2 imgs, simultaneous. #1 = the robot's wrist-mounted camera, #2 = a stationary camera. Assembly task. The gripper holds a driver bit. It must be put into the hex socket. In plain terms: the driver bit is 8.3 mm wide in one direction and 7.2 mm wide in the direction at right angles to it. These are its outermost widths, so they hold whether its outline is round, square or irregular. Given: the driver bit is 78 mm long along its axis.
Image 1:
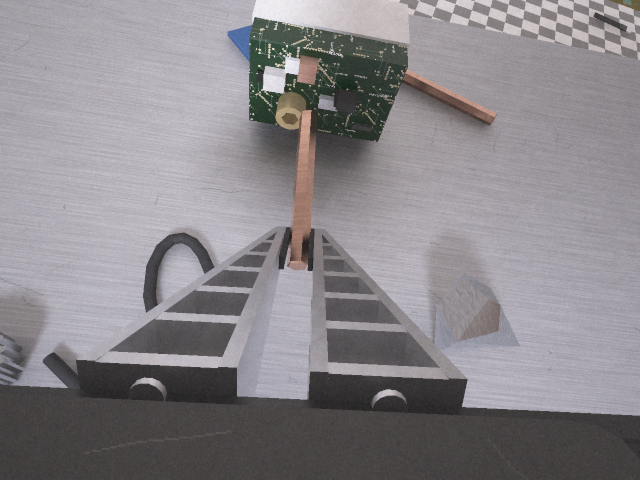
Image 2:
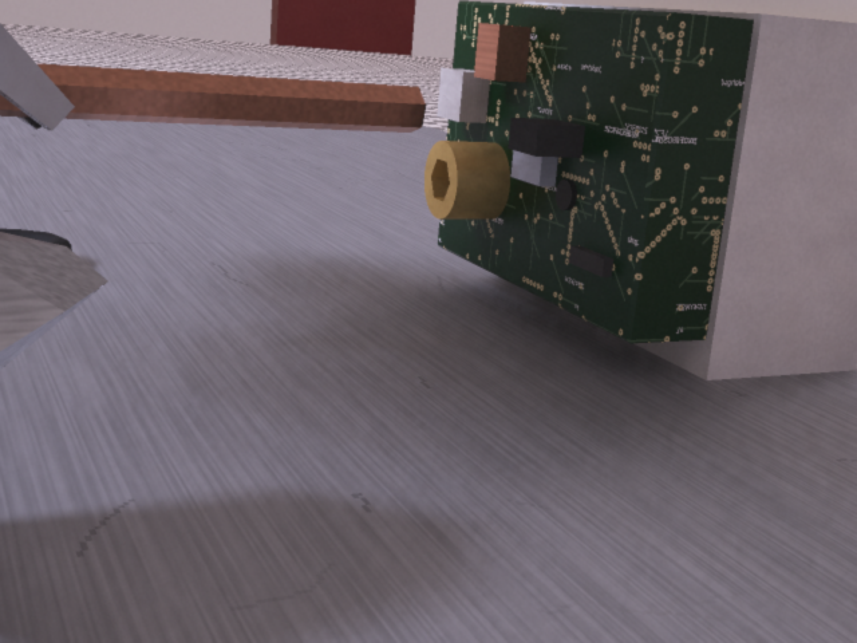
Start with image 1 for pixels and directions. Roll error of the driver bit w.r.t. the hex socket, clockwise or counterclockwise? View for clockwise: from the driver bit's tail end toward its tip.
counterclockwise

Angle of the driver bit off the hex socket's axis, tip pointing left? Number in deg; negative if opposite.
2.0

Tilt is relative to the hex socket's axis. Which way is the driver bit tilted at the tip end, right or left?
Left

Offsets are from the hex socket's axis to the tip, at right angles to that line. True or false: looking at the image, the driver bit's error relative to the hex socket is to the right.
True

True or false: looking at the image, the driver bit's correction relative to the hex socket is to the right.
False

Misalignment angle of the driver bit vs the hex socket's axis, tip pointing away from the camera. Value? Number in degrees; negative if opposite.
0.3

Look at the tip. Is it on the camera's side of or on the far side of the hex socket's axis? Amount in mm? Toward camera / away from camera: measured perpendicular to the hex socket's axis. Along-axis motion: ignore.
camera's side, 13.4 mm

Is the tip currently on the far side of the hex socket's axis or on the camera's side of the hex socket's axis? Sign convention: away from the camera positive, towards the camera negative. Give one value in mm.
-13.4
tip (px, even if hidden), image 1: (308,115)
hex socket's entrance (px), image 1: (290,118)
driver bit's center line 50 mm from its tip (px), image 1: (302,204)
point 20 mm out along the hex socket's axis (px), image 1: (285,149)
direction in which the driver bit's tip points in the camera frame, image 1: [0.04, -0.87, 0.50]
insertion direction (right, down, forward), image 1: [0.07, -0.87, 0.49]
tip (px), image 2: (417,110)
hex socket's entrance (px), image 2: (440,180)
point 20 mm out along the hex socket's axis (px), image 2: (339,178)
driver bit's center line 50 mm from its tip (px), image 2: (127,95)
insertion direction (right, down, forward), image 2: [0.91, -0.03, 0.42]
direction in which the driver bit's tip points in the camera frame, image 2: [0.89, -0.04, 0.45]
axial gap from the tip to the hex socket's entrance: 9.6 mm
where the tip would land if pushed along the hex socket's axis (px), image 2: (466,112)
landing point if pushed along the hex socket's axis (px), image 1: (310,101)
